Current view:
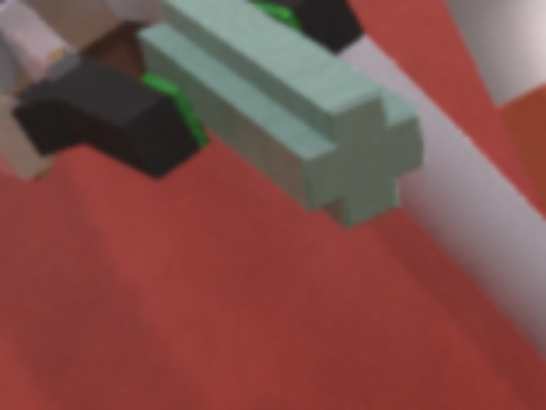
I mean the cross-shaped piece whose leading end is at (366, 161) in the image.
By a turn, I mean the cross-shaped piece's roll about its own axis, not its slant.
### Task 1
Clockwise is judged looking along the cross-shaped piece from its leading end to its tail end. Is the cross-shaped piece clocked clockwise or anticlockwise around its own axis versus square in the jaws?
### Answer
clockwise

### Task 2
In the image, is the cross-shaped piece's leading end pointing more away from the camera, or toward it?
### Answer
toward

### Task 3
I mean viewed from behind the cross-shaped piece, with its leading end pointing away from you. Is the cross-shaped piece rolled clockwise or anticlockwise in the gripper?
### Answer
anticlockwise

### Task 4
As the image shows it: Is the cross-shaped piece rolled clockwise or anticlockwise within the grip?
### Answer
clockwise
